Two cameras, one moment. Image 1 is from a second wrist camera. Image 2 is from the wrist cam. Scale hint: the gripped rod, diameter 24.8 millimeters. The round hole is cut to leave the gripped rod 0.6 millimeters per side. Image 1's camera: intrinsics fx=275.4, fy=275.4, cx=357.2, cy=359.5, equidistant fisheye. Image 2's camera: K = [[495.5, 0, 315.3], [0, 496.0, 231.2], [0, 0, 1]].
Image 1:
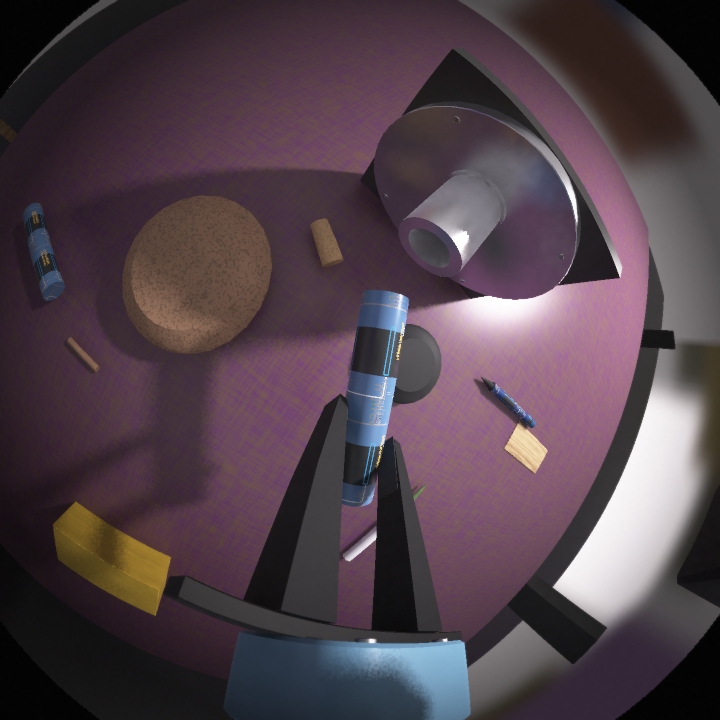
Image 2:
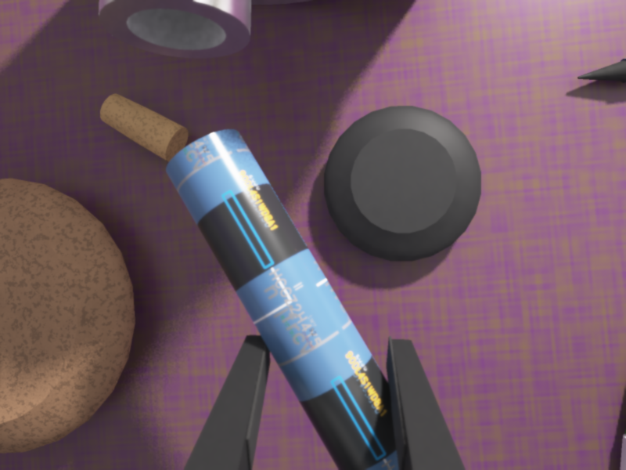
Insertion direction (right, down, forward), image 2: [0.02, -1.00, 0.02]
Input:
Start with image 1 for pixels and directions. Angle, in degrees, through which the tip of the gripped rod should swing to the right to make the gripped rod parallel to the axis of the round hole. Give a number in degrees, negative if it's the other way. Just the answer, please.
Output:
32
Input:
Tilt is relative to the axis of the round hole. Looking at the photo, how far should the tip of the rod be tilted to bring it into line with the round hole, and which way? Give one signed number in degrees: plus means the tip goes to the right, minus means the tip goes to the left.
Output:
32°
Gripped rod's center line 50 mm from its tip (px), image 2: (287, 296)
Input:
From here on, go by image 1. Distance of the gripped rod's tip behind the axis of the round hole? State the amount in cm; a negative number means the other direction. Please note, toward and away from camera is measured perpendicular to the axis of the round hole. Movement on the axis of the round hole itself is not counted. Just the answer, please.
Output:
1.56
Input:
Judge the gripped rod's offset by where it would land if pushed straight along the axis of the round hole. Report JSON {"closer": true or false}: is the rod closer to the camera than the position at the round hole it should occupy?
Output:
{"closer": false}
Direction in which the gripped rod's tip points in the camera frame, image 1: [0.17, -0.99, -0.02]
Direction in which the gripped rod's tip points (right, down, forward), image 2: [-0.51, -0.85, 0.08]
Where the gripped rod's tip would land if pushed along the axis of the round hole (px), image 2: (206, 52)
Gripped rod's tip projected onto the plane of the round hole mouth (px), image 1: (419, 260)
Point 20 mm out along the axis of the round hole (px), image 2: (175, 104)
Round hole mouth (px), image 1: (428, 248)
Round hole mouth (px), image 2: (177, 31)
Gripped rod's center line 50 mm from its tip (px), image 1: (370, 390)
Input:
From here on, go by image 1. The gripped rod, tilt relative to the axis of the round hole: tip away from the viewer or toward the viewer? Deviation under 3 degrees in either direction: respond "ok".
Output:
Toward
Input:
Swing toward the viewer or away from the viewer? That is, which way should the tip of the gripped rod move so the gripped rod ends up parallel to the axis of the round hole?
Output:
Away
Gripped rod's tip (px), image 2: (203, 153)
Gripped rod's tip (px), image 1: (385, 296)
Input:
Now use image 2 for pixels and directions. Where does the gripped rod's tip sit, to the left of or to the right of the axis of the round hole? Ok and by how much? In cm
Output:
Right, 0.83 cm
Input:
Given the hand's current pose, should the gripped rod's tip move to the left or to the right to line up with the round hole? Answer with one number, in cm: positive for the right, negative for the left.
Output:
-0.83
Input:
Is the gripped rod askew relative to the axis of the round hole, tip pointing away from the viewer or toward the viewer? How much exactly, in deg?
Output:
Away, 13 degrees
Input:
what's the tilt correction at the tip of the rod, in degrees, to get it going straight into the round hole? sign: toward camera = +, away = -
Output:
+13°
